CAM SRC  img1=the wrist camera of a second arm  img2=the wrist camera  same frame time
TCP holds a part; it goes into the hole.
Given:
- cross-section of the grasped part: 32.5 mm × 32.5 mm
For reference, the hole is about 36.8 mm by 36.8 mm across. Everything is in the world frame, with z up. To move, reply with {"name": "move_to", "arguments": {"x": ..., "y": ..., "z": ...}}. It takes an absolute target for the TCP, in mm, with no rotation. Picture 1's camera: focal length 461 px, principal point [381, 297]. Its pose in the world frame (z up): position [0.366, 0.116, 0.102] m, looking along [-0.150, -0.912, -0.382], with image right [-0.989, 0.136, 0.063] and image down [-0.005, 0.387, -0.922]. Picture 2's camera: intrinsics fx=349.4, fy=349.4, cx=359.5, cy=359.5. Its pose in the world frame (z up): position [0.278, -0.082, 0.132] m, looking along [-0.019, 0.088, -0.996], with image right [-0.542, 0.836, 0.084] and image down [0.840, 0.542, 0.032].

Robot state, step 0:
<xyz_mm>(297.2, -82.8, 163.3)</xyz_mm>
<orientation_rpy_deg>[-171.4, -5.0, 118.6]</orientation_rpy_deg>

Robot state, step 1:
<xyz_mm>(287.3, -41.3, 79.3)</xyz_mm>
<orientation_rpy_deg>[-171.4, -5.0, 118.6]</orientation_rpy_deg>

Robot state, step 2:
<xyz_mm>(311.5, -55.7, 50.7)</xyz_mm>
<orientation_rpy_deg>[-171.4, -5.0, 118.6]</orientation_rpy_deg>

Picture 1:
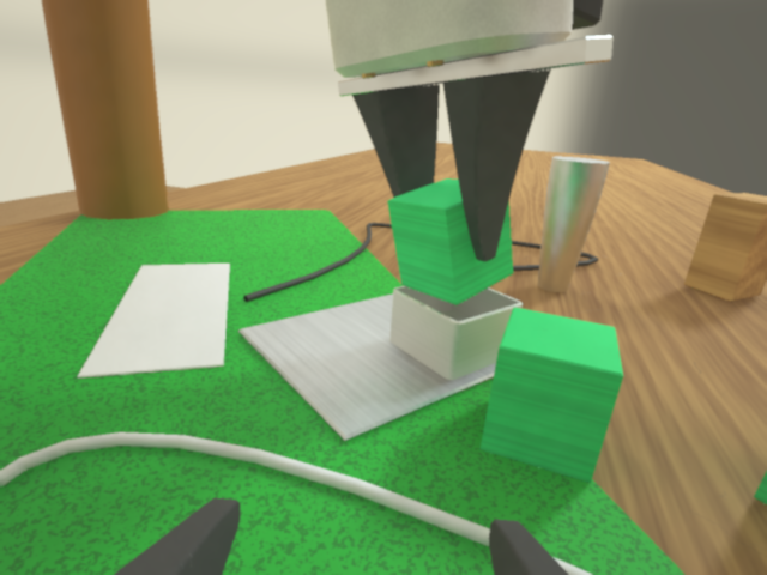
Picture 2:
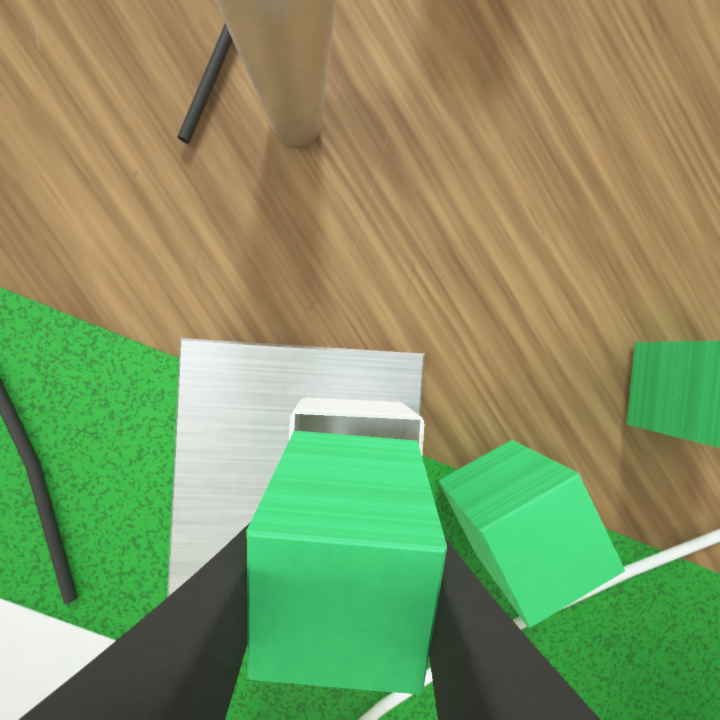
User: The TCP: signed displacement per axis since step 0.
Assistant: (14.3, 27.1, -112.6)

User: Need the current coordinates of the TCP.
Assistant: (311.5, -55.7, 50.7)

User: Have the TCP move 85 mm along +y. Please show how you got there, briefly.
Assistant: Now at (311.5, -55.7, 50.7)
Move by (0.0, 85.0, 0.0)
x: 311.5 + 0.0 = 311.5
y: -55.7 + 85.0 = 29.3
z: 50.7 + 0.0 = 50.7
=> {"name": "move_to", "arguments": {"x": 311.5, "y": 29.3, "z": 50.7}}

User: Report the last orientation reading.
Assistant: [-171.4, -5.0, 118.6]
